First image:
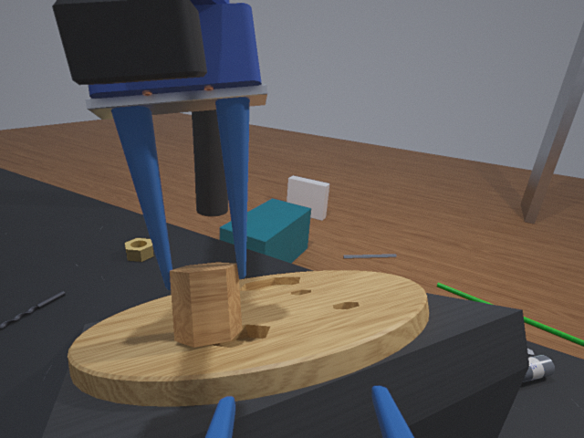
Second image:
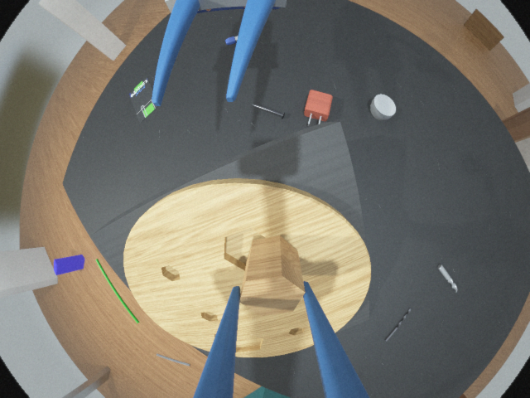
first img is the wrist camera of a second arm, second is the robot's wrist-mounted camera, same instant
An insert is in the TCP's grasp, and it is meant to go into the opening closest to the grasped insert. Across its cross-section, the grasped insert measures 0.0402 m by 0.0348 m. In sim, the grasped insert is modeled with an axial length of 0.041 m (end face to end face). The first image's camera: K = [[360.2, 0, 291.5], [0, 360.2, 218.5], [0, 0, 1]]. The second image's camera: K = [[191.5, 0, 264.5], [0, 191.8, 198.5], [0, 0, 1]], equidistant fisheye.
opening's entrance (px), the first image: [239, 334]
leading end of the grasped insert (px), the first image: [209, 335]
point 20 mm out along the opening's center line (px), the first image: [234, 301]
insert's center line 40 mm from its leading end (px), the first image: [204, 269]
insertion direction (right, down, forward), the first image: [0.13, 0.99, 0.01]
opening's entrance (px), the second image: [247, 251]
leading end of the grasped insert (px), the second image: [271, 256]
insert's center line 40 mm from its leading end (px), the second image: [271, 296]
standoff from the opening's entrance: 1.4 mm
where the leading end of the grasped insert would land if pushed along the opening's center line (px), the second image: [271, 255]
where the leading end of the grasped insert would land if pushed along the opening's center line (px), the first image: [209, 337]
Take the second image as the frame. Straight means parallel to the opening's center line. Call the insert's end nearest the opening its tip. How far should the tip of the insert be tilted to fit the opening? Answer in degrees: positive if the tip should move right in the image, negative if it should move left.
-3.8°
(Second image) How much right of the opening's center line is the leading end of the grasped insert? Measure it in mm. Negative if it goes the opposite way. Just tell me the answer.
+18.1
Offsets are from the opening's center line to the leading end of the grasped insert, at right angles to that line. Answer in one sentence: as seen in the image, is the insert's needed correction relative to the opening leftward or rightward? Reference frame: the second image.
Its needed correction is leftward.
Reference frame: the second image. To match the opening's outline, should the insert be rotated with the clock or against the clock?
against
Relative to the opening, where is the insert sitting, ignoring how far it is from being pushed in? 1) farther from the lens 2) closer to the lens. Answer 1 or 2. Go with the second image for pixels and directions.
1
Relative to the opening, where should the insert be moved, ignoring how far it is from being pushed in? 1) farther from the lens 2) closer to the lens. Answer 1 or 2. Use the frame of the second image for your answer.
2
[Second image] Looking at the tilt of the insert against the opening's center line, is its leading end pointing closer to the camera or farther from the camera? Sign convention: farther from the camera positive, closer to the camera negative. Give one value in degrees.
+0.3
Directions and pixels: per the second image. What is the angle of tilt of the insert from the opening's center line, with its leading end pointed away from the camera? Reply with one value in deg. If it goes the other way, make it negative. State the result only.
+0.3
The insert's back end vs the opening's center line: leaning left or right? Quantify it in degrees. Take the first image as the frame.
right, 3.7 degrees
